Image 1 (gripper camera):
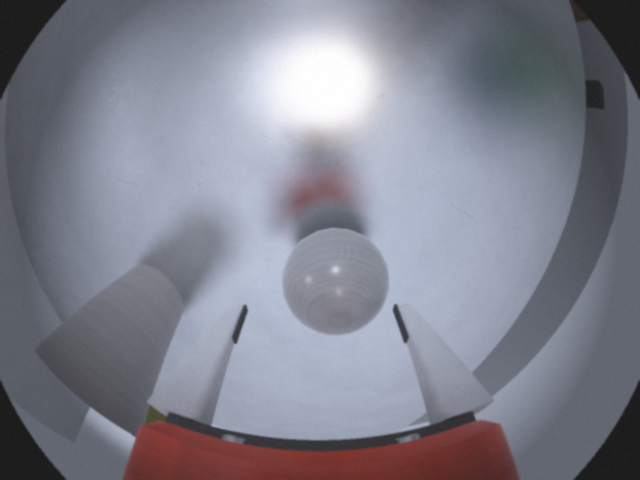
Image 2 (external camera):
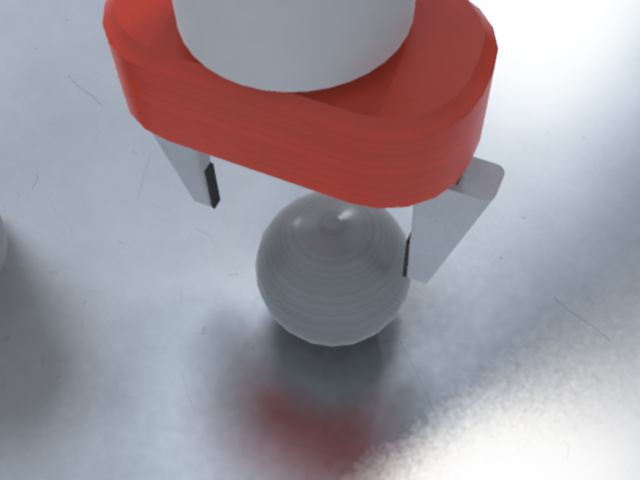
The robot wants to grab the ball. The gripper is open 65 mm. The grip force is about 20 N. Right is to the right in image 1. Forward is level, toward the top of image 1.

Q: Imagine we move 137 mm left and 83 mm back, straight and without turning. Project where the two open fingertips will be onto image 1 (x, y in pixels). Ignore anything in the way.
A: (134, 354) and (187, 372)

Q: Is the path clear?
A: No

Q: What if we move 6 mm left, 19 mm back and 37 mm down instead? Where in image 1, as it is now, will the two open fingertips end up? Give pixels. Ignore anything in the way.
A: (259, 289) and (362, 289)

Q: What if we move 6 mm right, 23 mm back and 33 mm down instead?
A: (277, 298) and (381, 297)

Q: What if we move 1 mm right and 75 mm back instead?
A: (273, 382) and (369, 382)

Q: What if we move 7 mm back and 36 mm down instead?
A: (265, 273) and (374, 273)

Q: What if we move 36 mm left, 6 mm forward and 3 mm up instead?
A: (175, 296) and (311, 305)

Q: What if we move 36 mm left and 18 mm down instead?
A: (197, 279) and (313, 283)
